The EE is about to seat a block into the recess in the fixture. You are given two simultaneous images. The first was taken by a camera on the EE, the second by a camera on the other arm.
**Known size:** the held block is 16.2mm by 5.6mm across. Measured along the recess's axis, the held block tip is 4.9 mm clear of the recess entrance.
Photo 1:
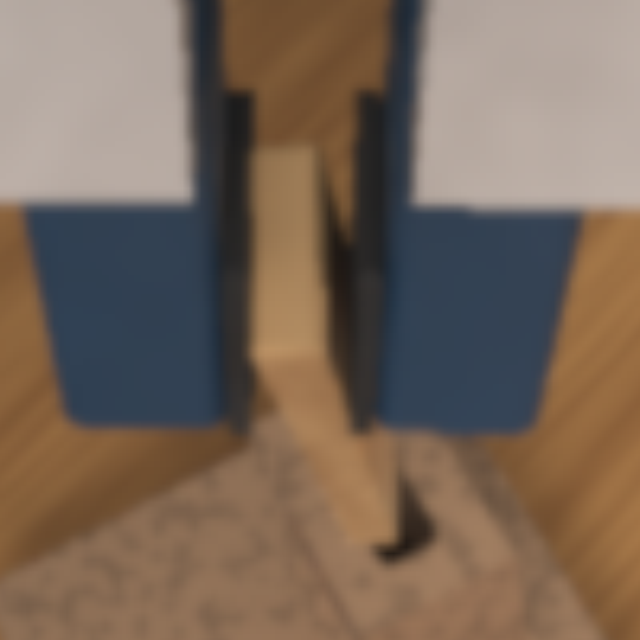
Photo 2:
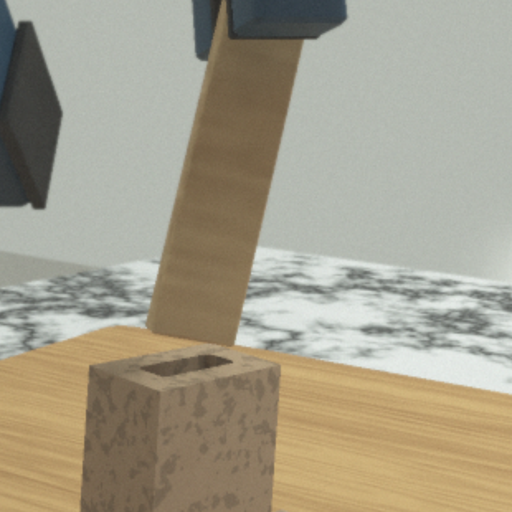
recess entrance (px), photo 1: [376, 490]
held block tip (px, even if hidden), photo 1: [371, 474]
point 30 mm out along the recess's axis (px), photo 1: [339, 377]
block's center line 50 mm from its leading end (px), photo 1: [324, 350]
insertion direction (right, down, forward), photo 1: [0.18, 0.49, 0.85]
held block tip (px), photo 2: [189, 338]
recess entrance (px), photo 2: [187, 364]
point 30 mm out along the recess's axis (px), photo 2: [198, 202]
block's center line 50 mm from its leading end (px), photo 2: [250, 74]
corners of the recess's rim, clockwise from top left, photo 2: [135, 367], [209, 353], [236, 362], [163, 377]
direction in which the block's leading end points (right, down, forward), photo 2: [-0.22, 0.97, -0.09]
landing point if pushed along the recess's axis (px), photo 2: [187, 364]
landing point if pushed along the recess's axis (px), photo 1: [376, 490]
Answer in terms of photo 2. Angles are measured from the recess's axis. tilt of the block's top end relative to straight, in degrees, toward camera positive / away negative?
-5°
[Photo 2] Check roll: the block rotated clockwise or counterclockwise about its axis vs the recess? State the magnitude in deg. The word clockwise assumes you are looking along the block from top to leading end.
clockwise, 27 degrees
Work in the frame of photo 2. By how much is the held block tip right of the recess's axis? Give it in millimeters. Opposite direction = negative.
0.0
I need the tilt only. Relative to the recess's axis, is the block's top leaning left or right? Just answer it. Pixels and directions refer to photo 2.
right
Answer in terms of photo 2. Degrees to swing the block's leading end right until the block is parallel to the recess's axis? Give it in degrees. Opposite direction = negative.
9
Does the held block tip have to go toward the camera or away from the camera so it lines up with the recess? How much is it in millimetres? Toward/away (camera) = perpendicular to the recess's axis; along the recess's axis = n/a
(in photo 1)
0.0 mm
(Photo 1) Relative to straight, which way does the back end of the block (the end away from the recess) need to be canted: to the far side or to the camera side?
Far side
